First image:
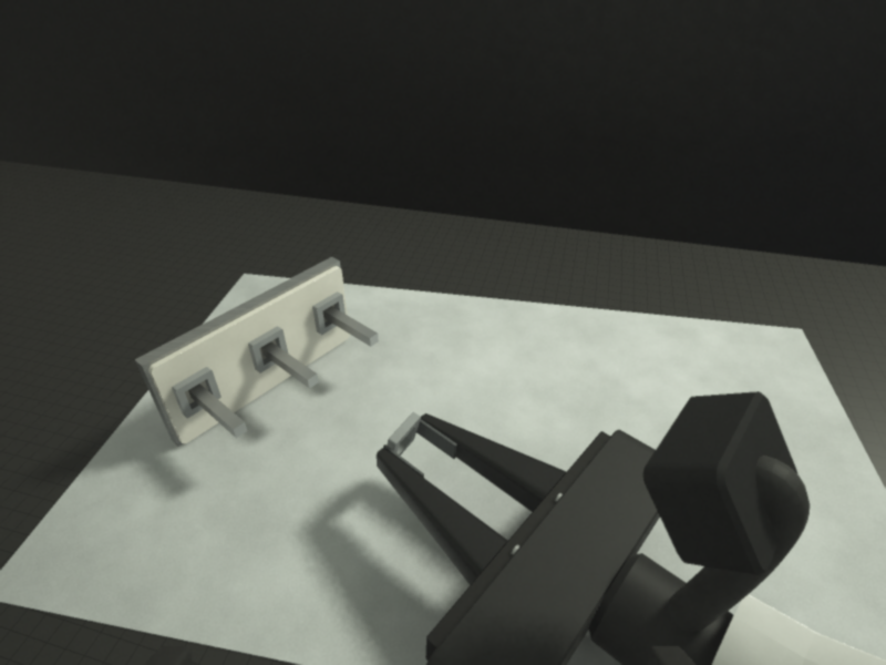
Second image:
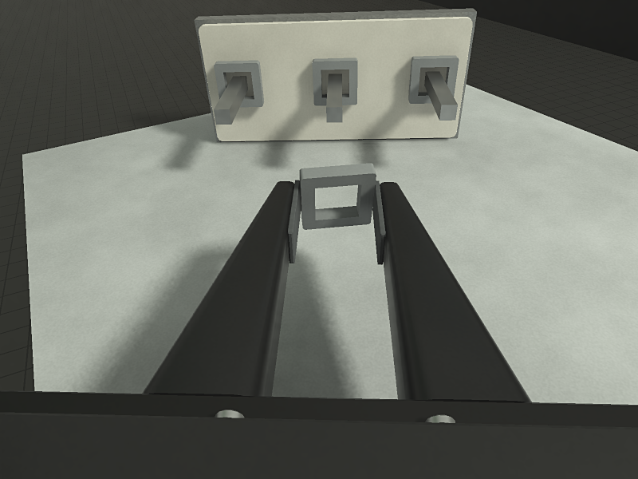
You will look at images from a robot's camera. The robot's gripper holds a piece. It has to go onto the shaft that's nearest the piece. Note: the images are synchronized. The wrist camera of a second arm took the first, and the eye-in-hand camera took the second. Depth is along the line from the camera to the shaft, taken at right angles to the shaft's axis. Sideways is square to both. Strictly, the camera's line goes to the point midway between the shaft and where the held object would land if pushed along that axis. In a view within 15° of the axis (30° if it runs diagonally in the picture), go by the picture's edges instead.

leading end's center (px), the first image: x=397, y=436
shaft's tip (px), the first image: x=313, y=381
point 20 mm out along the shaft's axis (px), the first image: x=336, y=397
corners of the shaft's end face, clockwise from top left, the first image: x=307, y=379, x=317, y=373, x=318, y=382, x=309, y=388
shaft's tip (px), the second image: x=334, y=114
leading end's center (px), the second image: x=335, y=192
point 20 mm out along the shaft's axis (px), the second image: x=333, y=134
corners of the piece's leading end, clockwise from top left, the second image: x=299, y=167, x=373, y=162, x=367, y=213, x=301, y=219
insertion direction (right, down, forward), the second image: [0.03, -0.60, 0.80]
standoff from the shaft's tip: 67.2 mm
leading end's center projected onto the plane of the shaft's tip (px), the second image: x=337, y=111
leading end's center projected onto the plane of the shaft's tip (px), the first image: x=314, y=378
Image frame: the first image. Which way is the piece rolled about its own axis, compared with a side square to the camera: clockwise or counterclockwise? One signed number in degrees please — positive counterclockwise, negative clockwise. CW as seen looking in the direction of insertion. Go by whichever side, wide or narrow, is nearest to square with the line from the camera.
-32
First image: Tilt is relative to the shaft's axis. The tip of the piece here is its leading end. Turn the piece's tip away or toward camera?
away
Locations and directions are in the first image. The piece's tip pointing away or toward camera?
toward
